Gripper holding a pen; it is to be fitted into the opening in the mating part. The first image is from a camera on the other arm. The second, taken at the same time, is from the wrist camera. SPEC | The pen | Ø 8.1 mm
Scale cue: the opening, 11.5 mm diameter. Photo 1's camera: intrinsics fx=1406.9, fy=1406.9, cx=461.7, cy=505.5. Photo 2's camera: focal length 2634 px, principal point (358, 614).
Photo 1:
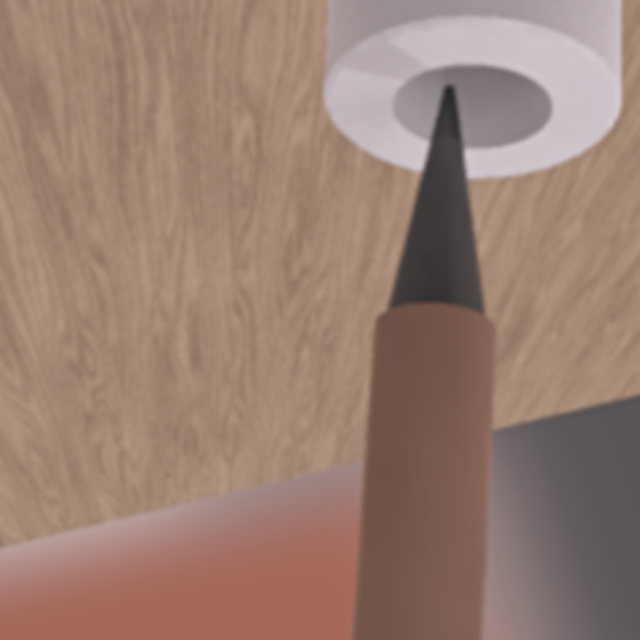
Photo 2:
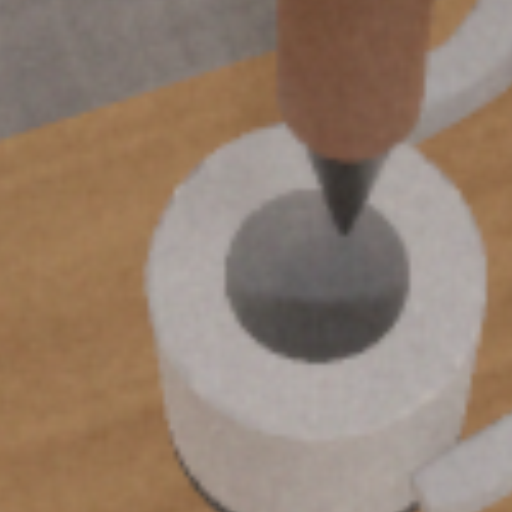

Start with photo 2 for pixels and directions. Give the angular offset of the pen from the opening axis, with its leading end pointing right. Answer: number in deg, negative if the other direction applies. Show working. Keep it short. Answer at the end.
Leading end at (343, 229)
20 mm back along its center line: (351, 76)
If it were straight, that would be at (349, 89)
The difference has a component of 1.9 px right
At about 18.38 px/mm, that's 1.9 / 18.38 = 0.1 mm
Its rear end leans asin(0.1 / 20) = 0° that way
Answer: 0

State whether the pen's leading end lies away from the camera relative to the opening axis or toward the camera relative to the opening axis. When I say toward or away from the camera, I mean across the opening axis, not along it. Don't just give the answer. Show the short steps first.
Photo 2: leading end at (343, 229), opening at (317, 275)
Photo 1: leading end at (449, 88), opening at (472, 109)
Let g be the gap along the axis, d the offset away from photo 2's camera, and s the offset to the right in photo 2
s ≈ 1.6 mm
In photo 2 it looks 2.8 mm out along the axis: 0.36 g + 0.93 d - 0.01 s = 2.8
In photo 1 it looks -1.4 mm out along the axis: 0.86 g - 0.28 d - 0.42 s = -1.4
Solving: g = 0.1 mm, d = 3.0 mm
Answer: away

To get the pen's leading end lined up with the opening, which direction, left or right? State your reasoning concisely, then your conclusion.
Leading end at (343, 229), opening at (317, 275)
Gap along the axis ≈ 0.2 mm
Pushed straight in, it lands at (343, 230)
Its miss has a component of 25.6 px right
Scale that way ≈ 16.22 px/mm
Offset = 25.6 / 16.22 = 1.6 mm
Answer: left

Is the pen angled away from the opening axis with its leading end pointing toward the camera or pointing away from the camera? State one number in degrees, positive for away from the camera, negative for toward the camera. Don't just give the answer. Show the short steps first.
Leading end at (343, 229)
20 mm back along its center line: (351, 76)
If it were straight, that would be at (349, 89)
The difference has a component of 12.6 px away from the camera
At about 16.94 px/mm, that's 12.6 / 16.94 = 0.7 mm
Its rear end leans asin(0.7 / 20) = 2° that way, so its leading end points toward the camera
Answer: -2
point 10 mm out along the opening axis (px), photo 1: (469, 238)
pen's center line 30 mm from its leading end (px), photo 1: (425, 505)
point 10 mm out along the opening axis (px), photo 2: (317, 211)
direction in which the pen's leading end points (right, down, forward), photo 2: [-0.03, 0.28, 0.96]
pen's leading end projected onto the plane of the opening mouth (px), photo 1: (449, 86)
